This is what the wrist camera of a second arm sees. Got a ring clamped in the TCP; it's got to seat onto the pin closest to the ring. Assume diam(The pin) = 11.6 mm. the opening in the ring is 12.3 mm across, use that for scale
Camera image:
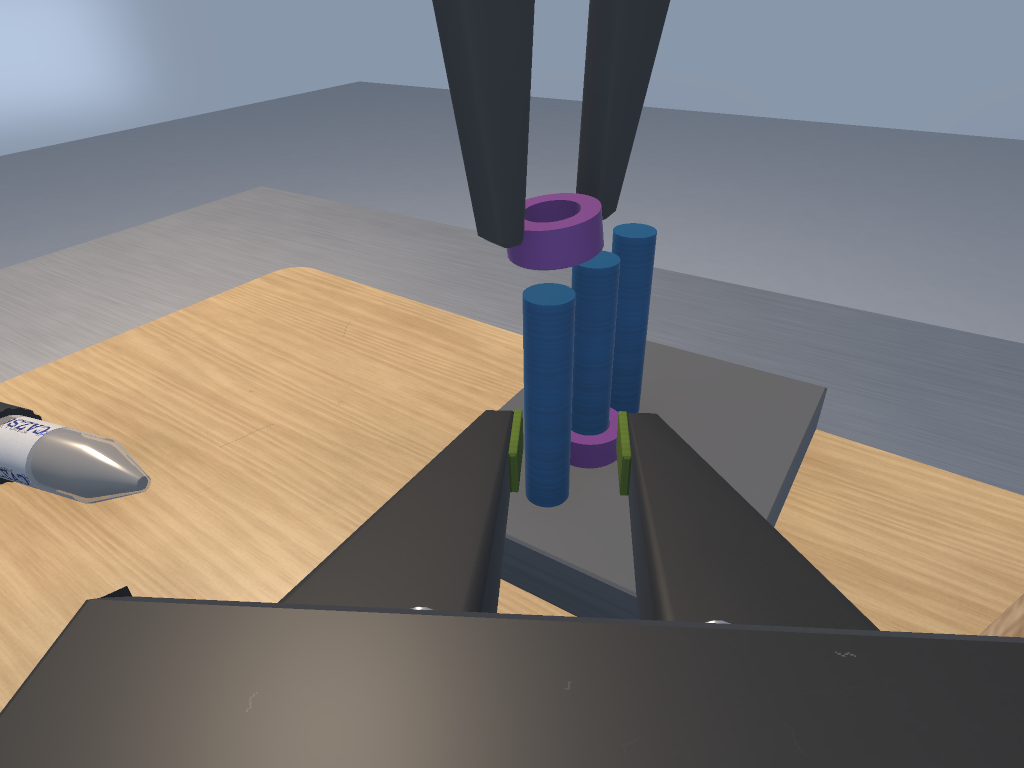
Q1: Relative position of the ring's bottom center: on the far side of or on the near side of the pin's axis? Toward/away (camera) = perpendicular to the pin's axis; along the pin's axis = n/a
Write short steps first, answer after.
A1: Bottom at (555, 249), pin at (549, 293)
Gap along the axis ≈ 9.7 mm
Pushed straight on, it lands at (554, 291)
Its miss has a component of 2.3 px to the far side
Scale that way ≈ 1.94 px/mm
Offset = 2.3 / 1.94 = 1.2 mm
=> far side
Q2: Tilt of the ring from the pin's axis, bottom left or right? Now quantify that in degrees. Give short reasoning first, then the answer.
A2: Bottom at (555, 249)
10 mm back along its center line: (550, 203)
If it were straight, that would be at (556, 202)
The difference has a component of 5.7 px left
At about 4.93 px/mm, that's 5.7 / 4.93 = 1.2 mm
Its upper end leans asin(1.2 / 10) = 7° that way, so its bottom points right
=> right, 7°
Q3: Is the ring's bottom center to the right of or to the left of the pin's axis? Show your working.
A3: Bottom at (555, 249), pin at (549, 293)
Gap along the axis ≈ 9.7 mm
Pushed straight on, it lands at (554, 291)
Its miss has a component of 5.8 px right
Scale that way ≈ 4.58 px/mm
Offset = 5.8 / 4.58 = 1.3 mm
=> right
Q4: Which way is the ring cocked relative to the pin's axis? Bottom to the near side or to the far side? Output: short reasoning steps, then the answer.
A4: If it were straight, the ring would be seen about 69° from end-on
It's seen about 67° from end-on
Its upper end leans 69 - 67 = 2° to the near side, so its bottom points to the far side
=> far side
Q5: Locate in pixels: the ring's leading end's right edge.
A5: (603, 244)
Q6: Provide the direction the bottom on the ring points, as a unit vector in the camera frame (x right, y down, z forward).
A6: [0.14, 0.82, 0.56]
